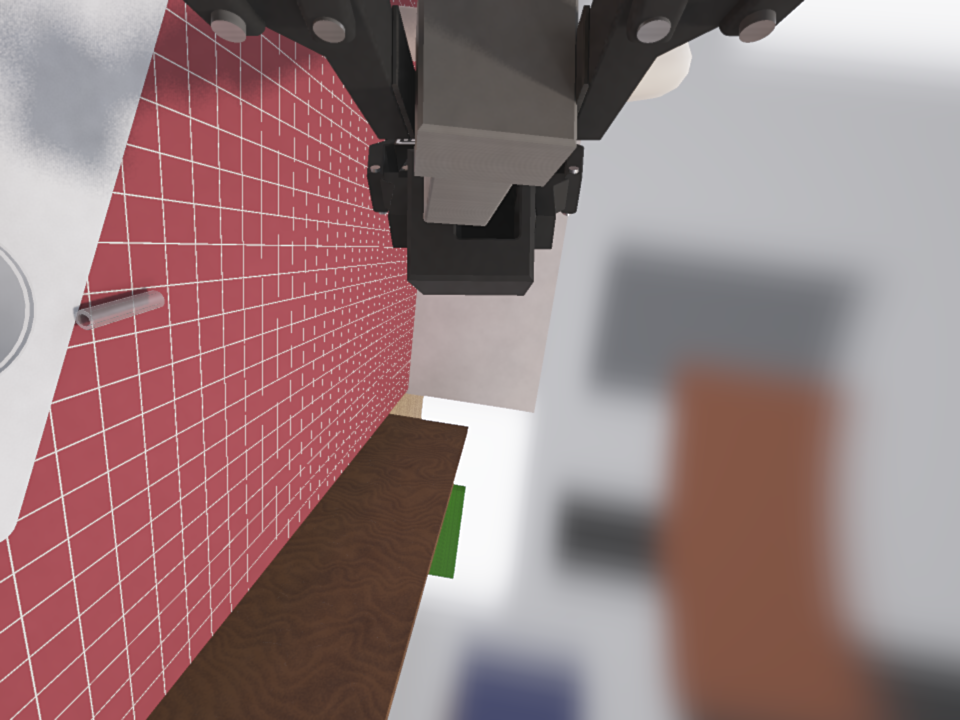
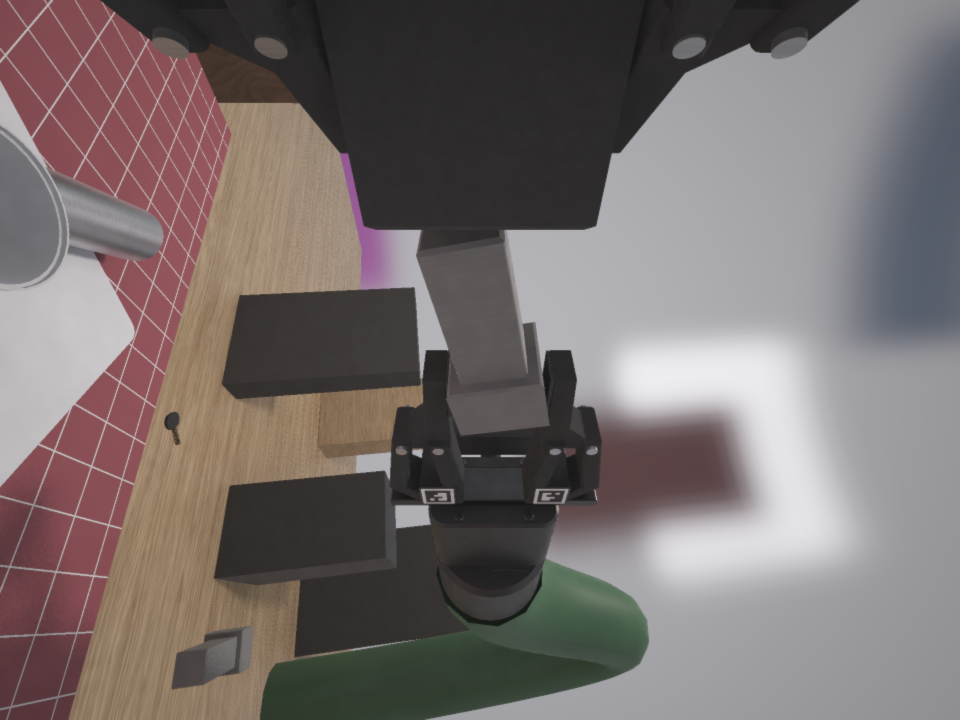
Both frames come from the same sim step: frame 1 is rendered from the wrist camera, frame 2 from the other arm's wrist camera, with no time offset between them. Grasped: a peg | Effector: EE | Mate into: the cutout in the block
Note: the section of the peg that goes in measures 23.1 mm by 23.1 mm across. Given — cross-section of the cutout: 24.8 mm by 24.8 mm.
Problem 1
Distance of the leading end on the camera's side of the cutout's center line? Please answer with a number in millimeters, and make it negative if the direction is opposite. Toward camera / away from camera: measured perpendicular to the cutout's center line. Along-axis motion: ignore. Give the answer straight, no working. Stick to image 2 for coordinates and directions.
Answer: +1.6

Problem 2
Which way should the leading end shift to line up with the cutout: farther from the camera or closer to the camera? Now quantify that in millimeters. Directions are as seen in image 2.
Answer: 1.6 mm farther

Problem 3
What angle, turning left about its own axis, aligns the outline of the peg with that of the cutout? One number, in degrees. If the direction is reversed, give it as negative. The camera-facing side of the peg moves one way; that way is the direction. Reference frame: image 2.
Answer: 0

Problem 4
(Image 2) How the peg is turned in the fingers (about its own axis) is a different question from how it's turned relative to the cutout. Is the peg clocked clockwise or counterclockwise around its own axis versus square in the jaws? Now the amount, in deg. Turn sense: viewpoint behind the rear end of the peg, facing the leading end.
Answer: 0°

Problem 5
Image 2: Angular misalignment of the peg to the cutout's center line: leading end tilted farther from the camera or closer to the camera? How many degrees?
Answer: 1° farther

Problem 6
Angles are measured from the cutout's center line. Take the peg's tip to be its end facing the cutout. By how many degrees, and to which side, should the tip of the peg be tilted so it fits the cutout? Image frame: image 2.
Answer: 11° to the right

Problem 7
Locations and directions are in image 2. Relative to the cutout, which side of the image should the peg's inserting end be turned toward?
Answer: Right

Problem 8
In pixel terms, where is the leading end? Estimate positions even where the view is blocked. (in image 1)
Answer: (455, 193)

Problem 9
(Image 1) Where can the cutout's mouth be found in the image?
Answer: (487, 205)

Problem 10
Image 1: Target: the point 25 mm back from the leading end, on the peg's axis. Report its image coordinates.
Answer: (465, 163)

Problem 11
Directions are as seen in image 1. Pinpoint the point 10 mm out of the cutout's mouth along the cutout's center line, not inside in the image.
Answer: (487, 196)

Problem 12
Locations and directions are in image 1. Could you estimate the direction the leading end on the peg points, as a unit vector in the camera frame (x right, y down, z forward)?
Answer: [-0.18, -0.01, 0.98]

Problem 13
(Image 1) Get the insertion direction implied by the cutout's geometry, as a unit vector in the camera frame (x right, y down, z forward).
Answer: [0.02, -0.02, 1.00]

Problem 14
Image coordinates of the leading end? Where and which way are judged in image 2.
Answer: (460, 223)

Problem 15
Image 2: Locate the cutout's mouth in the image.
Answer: (505, 188)

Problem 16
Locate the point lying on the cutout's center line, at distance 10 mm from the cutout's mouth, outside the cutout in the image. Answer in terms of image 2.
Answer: (504, 224)

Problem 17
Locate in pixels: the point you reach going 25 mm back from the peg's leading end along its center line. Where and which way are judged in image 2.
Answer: (478, 297)

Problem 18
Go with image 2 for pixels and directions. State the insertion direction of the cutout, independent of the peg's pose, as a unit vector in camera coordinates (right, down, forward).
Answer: [0.00, -0.69, -0.72]

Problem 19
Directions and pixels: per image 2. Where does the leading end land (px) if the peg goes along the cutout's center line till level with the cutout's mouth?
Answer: (459, 190)

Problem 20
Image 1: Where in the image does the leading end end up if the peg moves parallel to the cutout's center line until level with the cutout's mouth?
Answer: (457, 201)
